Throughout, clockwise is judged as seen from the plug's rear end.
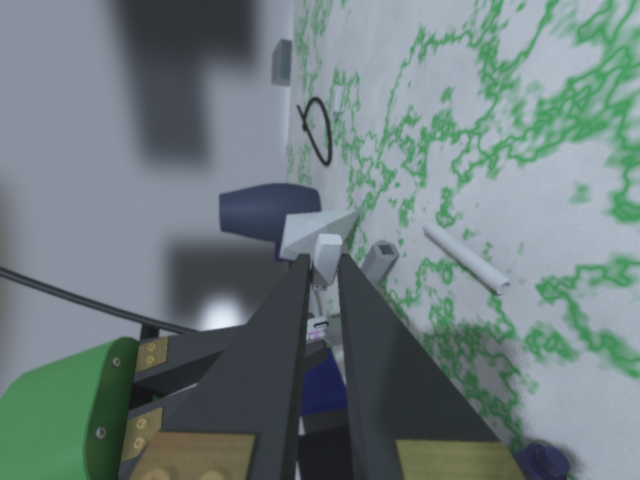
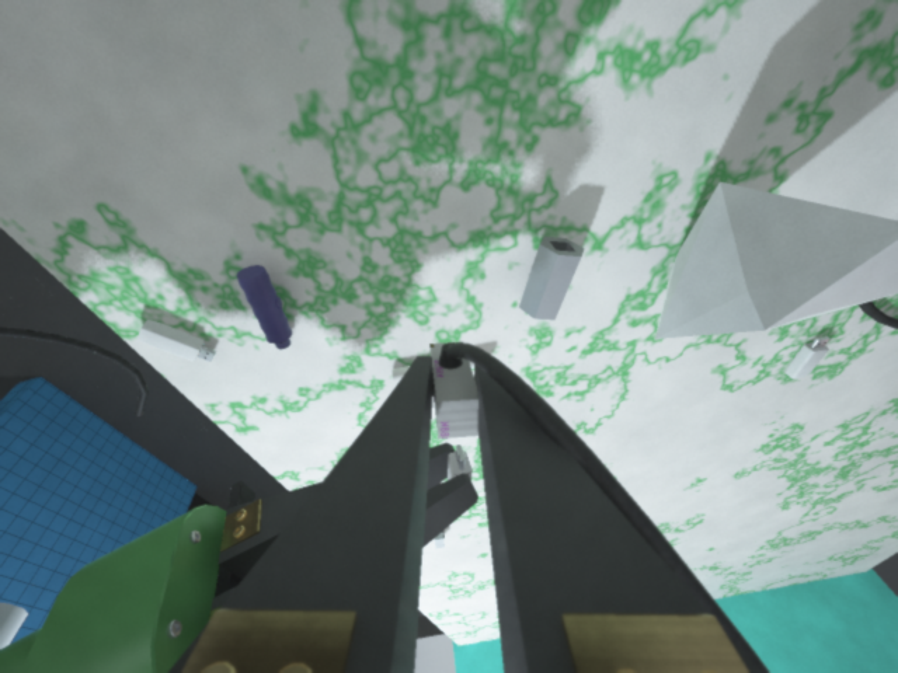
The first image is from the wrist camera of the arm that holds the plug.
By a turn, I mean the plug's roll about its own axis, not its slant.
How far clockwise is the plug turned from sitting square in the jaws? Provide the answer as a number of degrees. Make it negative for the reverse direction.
-6
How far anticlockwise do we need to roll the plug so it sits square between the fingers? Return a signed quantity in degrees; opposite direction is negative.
-6
